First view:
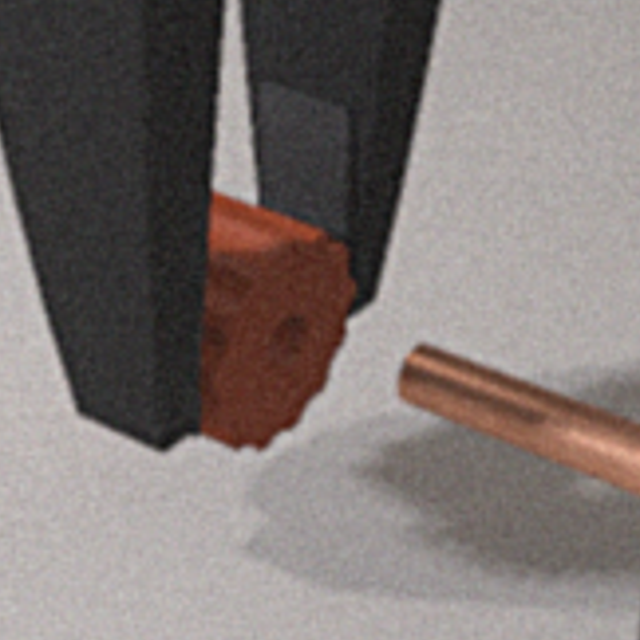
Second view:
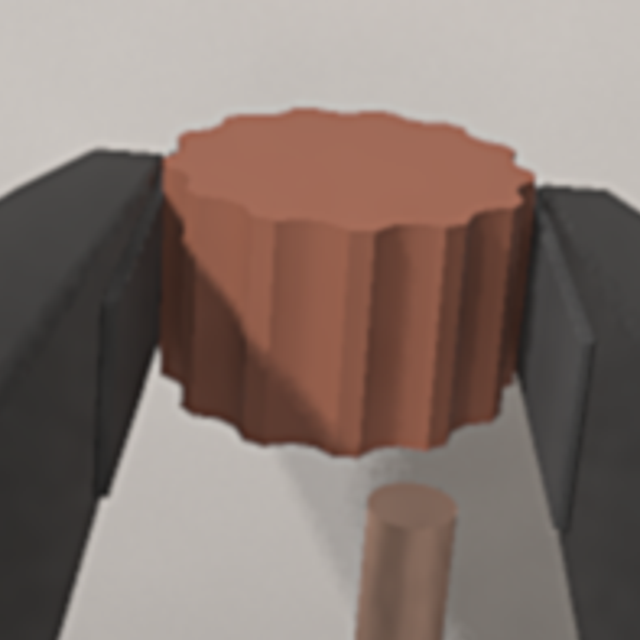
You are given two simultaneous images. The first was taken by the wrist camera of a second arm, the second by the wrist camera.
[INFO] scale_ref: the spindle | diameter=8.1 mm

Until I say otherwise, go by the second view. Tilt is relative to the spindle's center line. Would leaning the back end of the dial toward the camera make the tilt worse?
Yes
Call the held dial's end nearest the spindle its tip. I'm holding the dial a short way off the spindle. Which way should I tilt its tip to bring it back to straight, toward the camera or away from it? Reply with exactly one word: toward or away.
toward
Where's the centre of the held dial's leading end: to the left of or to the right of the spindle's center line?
left
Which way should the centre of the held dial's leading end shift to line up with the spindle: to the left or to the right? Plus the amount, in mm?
8 mm right
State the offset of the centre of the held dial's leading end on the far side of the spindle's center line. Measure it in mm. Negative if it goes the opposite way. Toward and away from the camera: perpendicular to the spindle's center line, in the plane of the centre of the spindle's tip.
-3
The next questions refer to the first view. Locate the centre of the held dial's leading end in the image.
(286,344)
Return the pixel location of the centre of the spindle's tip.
(415,372)
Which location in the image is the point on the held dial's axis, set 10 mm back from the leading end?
(222,317)
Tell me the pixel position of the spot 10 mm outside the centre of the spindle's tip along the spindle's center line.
(349,348)
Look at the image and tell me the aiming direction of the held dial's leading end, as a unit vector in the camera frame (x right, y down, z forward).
[0.82, 0.40, -0.40]
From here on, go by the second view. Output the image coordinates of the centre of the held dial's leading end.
(338,365)
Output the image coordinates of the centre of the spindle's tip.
(412,504)
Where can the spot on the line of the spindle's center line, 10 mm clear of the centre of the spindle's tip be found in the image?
(423,401)
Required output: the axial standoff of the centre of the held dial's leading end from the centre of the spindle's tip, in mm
14
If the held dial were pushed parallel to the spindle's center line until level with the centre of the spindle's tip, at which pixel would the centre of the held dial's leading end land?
(324,516)
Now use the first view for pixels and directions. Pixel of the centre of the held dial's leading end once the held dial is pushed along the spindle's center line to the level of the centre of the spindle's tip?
(379,380)
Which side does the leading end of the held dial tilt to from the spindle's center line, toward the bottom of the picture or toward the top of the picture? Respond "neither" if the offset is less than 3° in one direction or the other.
neither
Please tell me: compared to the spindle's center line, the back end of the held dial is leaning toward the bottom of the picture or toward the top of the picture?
up
